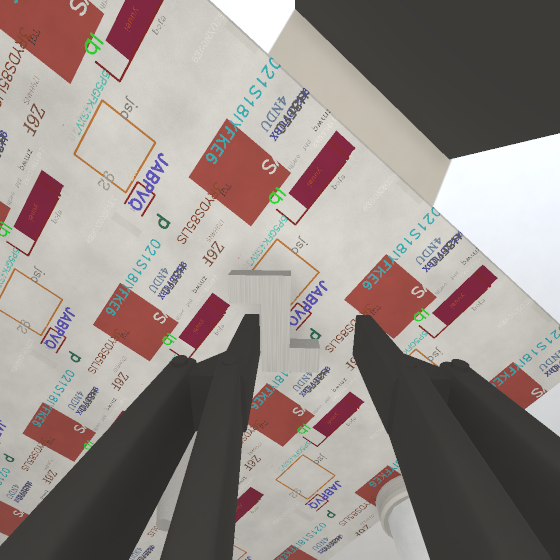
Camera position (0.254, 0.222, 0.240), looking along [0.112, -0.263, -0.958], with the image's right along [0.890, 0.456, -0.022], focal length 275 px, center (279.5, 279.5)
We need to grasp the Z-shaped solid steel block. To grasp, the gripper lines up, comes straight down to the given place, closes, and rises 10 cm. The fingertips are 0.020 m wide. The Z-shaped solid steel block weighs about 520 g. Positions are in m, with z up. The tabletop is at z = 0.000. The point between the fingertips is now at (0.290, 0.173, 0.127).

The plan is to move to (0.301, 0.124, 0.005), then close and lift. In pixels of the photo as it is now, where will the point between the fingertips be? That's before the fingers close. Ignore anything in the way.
(282, 320)

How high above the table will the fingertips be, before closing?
0.005 m

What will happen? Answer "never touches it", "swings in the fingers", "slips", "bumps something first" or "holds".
holds

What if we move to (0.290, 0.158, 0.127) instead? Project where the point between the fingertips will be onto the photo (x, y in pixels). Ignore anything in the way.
(291, 360)

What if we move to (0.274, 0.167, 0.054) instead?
(276, 285)

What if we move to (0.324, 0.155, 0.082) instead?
(334, 346)

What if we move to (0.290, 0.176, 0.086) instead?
(303, 299)

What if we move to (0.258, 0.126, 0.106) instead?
(213, 360)

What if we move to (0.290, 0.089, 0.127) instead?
(230, 460)

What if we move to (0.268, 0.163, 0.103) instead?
(258, 313)

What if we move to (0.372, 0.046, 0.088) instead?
(317, 493)
